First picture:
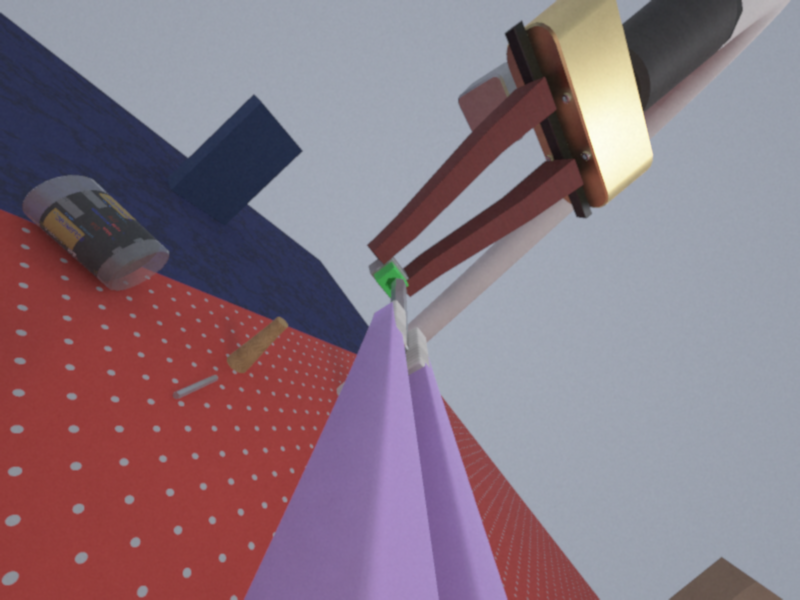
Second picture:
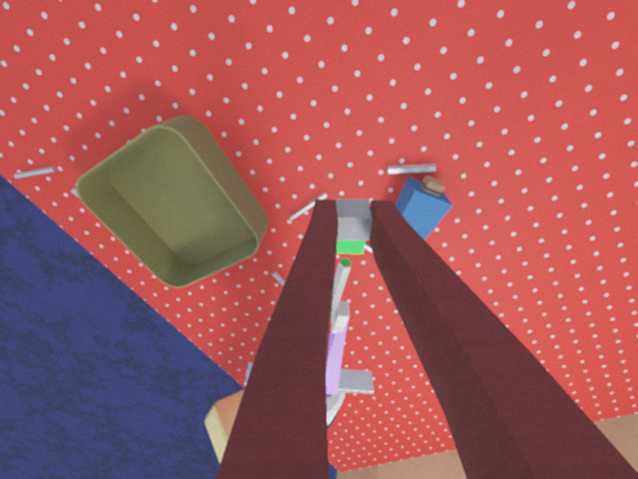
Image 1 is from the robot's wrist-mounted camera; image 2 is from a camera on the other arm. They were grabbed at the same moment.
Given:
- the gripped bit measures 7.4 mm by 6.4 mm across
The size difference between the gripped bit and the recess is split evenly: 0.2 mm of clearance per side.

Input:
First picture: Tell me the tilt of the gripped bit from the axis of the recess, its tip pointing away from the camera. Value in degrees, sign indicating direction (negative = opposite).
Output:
4

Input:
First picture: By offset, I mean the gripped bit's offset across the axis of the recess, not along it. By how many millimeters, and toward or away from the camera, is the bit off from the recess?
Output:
2.1 mm toward the camera.

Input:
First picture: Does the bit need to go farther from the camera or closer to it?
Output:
Farther from the camera, by 2.1 mm.

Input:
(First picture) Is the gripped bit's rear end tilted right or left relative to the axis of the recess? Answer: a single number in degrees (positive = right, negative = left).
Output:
-9

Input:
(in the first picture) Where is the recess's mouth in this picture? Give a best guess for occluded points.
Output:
[392, 283]

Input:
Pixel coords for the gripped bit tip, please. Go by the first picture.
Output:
[398, 284]

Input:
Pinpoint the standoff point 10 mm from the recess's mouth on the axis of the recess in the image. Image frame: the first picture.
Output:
[395, 291]

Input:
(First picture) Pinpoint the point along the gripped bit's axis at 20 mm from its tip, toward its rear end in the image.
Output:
[398, 300]

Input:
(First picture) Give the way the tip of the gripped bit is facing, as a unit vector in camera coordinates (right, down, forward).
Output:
[0.00, -0.43, 0.91]

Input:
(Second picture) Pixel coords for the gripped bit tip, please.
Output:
[345, 262]

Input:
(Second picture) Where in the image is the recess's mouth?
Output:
[348, 246]

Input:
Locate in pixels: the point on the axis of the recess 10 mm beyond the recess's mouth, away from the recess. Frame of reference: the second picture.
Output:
[347, 260]

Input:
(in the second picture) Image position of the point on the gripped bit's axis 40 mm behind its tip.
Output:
[333, 303]

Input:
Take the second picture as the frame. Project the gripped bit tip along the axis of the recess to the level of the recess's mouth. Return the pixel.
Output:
[346, 250]

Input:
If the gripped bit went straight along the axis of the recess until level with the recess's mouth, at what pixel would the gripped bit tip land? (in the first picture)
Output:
[396, 278]

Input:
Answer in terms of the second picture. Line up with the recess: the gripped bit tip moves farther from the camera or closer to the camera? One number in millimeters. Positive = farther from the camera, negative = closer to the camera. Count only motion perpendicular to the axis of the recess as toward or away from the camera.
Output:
3.7

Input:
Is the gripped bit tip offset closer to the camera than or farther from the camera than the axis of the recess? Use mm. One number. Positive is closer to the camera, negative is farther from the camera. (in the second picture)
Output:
3.7
